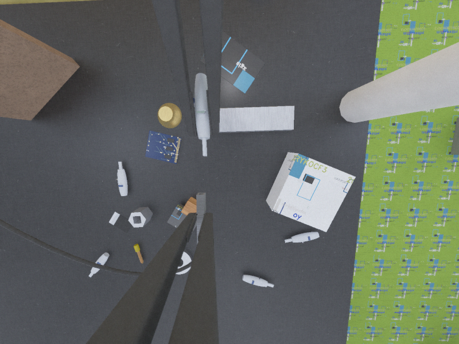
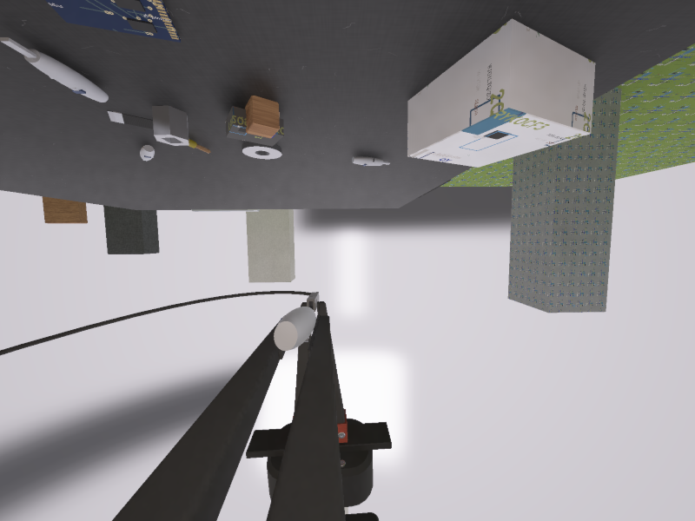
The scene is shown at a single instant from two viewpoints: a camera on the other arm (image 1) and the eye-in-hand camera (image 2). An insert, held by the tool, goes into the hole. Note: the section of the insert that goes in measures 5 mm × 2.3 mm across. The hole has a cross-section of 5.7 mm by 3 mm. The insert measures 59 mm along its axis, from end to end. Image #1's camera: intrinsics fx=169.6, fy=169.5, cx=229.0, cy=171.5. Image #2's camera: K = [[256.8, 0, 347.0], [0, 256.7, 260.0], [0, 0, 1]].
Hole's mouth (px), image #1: (201, 193)
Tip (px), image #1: (205, 155)
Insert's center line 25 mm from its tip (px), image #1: (203, 122)
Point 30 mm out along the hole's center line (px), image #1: (200, 154)
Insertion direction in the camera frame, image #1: [0.00, 1.00, 0.08]
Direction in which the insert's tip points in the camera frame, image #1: [0.05, 1.00, -0.01]
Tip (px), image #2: (311, 314)
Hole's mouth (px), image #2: (310, 305)
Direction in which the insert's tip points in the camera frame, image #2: [0.01, 0.09, 1.00]
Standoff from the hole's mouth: 28.6 mm
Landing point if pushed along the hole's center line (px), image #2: (315, 305)
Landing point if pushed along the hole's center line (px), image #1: (205, 193)
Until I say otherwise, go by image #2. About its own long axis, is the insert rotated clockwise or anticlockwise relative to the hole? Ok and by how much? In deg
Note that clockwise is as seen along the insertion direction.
Can't tell exactly from this view: probably between 23° clockwise and 9° anticlockwise. A closer look or another angle would help.
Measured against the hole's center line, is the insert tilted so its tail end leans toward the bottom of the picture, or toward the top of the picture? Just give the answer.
Up
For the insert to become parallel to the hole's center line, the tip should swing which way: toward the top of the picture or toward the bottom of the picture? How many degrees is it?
5° up
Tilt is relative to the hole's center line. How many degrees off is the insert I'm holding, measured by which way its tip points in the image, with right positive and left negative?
3°
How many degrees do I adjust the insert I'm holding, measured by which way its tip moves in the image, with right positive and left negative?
-3°
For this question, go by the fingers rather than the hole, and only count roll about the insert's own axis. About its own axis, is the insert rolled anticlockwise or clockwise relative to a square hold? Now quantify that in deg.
Unclear from this view: somewhere between 17° clockwise and 15° anticlockwise. A closer look or another angle would help.
